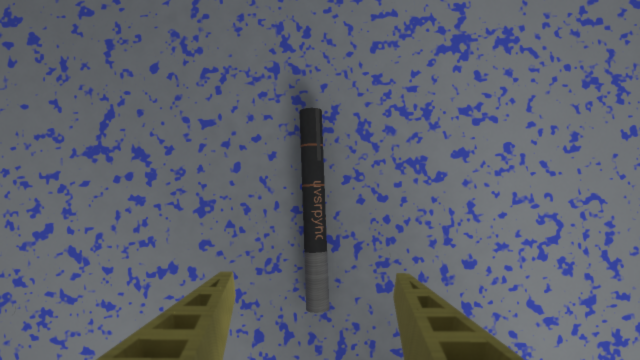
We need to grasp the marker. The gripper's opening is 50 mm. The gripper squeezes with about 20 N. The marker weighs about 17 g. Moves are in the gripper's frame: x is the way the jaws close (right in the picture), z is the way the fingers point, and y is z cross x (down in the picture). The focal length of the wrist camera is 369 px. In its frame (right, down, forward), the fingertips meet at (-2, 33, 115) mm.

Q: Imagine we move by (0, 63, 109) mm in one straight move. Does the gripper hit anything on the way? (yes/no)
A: no
